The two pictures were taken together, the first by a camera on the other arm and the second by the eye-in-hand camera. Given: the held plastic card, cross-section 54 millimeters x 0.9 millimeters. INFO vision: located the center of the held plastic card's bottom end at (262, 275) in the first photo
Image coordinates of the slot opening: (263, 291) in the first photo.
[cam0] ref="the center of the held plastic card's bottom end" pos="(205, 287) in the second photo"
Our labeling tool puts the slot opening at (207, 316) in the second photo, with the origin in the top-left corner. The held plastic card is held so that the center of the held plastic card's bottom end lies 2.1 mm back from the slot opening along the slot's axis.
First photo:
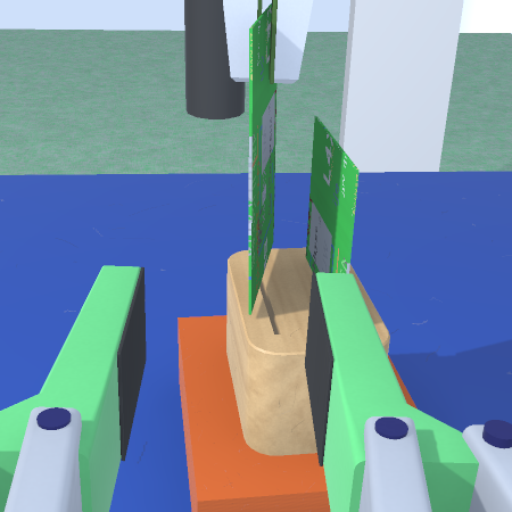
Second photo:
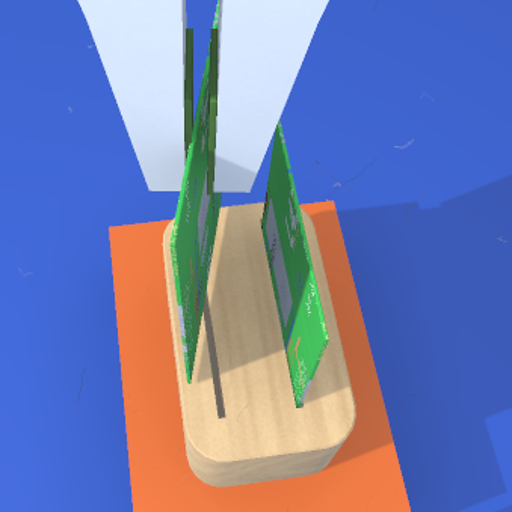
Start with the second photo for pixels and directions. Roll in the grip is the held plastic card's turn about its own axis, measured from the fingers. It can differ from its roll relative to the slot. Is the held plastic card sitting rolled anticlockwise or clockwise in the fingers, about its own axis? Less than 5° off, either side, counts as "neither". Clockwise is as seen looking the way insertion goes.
Clockwise

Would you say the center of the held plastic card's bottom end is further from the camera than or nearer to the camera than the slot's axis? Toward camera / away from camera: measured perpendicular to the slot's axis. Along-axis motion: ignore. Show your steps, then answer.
The second photo: tip at (205, 287), slot at (207, 316)
The first photo: tip at (262, 275), slot at (263, 291)
Let g be the gap along the axis, d the offset away from the second photo's camera, and s the offset to the right in the second photo
s ≈ -0.7 mm
In the second photo it looks 7.9 mm out along the axis: 0.35 g + 0.94 d = 7.9
In the first photo it looks 5.5 mm out along the axis: 0.88 g + 0.47 d + 0.01 s = 5.5
Solving: g = 2.2 mm, d = 7.6 mm
=> Further

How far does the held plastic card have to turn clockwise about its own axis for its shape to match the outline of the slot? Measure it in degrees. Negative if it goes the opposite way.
-17

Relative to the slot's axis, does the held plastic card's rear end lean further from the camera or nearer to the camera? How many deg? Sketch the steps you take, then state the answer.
If it were straight, the held plastic card would be seen about 22° from end-on
It's seen about 22° from end-on
Its rear end leans 22 - 22 = 0°
=> 0°

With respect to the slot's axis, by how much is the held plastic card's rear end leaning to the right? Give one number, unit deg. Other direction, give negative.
-1
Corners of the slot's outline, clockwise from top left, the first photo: (249, 256), (255, 256), (280, 333), (274, 334)
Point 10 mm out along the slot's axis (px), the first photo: (264, 264)
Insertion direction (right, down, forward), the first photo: [-0.02, 0.88, 0.47]
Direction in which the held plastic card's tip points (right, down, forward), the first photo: [0.00, 0.88, 0.48]
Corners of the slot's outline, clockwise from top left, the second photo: (190, 228), (197, 227), (225, 416), (218, 417)
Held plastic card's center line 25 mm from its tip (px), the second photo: (203, 249)
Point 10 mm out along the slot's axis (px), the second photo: (207, 303)
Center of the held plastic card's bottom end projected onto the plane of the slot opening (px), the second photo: (205, 290)
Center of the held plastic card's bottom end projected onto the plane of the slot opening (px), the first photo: (261, 280)
